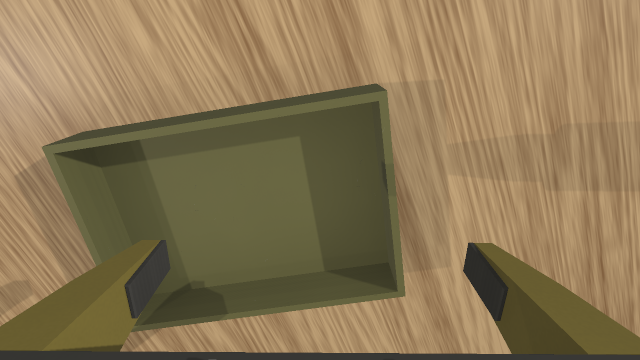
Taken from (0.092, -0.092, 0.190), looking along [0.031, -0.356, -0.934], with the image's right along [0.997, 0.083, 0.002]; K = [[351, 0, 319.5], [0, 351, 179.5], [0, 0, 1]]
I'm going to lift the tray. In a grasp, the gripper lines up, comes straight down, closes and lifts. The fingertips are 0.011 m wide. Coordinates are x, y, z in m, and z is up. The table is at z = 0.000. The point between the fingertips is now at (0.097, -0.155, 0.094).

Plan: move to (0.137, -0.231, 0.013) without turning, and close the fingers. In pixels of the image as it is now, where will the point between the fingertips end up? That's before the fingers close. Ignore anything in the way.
(373, 292)

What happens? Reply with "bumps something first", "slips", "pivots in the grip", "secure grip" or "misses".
bumps something first

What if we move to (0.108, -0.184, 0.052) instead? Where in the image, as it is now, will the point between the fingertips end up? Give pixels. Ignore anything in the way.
(338, 261)

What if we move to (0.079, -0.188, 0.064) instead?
(270, 279)

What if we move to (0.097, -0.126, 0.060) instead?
(323, 139)

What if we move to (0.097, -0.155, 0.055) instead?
(317, 204)

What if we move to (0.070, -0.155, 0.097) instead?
(231, 255)

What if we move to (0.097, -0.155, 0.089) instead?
(317, 247)
